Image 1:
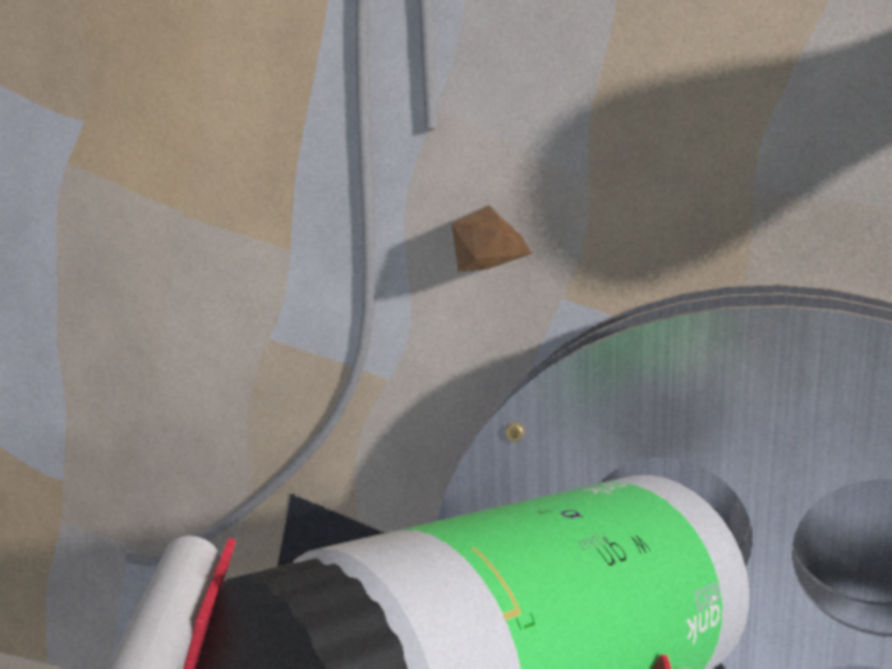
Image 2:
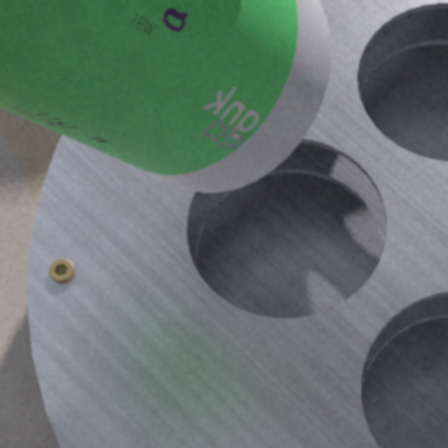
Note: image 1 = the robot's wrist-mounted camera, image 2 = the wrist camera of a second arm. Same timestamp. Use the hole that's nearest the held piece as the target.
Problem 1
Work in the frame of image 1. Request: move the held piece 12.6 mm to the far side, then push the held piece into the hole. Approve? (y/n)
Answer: No. Swing the held piece's tail end 28° right and 10° to the far side, pivoting on its leading end. Then make that move, and push it straight in.
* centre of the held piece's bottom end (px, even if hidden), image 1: (658, 571)
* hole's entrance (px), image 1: (666, 532)
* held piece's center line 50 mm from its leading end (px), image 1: (513, 630)
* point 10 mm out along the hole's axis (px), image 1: (663, 550)
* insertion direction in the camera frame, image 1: [0.33, -0.27, 0.90]
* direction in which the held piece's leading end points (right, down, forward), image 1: [0.72, -0.01, 0.69]
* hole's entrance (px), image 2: (286, 224)
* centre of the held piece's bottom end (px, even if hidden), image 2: (232, 80)
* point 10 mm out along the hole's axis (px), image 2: (284, 203)
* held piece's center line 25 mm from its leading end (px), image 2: (146, 24)
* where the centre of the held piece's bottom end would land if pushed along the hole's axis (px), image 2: (252, 186)
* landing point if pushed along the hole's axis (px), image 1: (671, 492)

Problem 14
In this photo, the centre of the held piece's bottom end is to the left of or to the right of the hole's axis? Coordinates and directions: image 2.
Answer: left
